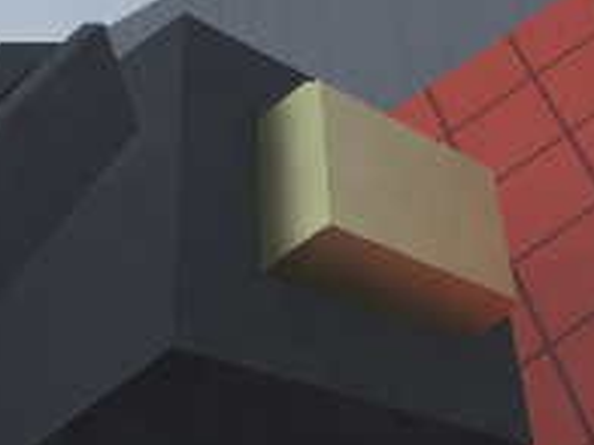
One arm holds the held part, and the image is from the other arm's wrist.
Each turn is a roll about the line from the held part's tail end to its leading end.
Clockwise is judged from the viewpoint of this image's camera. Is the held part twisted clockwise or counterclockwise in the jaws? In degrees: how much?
counterclockwise, 7 deg
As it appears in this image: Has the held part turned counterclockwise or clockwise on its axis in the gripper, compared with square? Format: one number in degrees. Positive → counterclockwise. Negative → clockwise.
7
